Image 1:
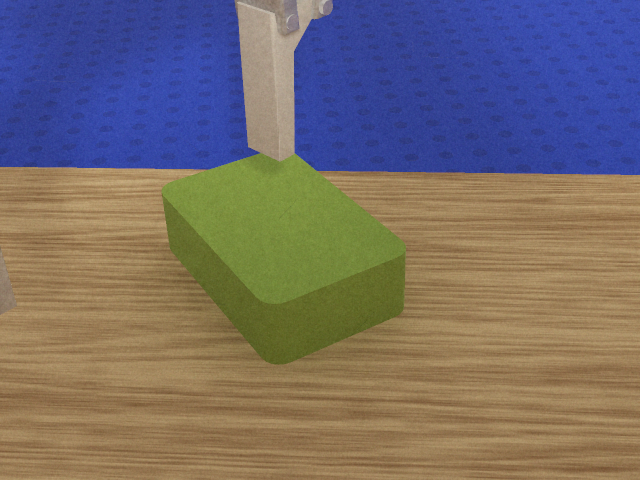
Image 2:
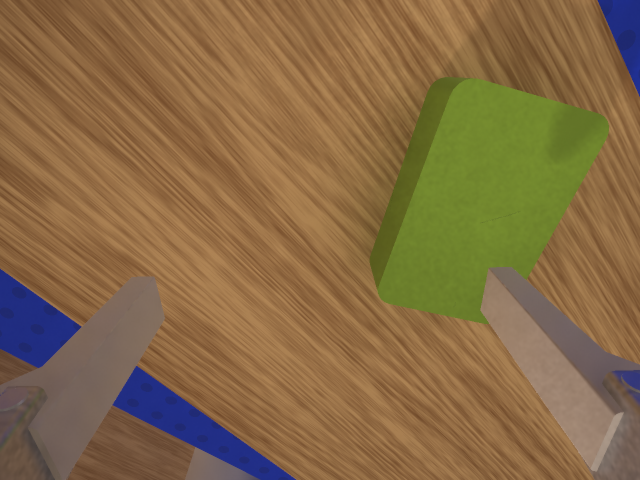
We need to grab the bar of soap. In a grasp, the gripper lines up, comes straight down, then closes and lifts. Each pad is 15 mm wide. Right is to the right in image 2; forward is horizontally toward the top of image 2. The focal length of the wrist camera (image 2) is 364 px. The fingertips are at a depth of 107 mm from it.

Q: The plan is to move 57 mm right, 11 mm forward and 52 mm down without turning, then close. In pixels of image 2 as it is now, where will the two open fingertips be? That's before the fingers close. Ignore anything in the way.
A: [342, 203] and [574, 197]

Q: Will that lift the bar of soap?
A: Yes

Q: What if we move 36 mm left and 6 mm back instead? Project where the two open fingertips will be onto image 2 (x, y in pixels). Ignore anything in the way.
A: [43, 316] and [360, 308]

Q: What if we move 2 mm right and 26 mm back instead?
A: [180, 365] and [474, 358]

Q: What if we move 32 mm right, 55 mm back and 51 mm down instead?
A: [287, 334] and [483, 329]

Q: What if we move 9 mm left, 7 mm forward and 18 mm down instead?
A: [149, 249] and [438, 242]
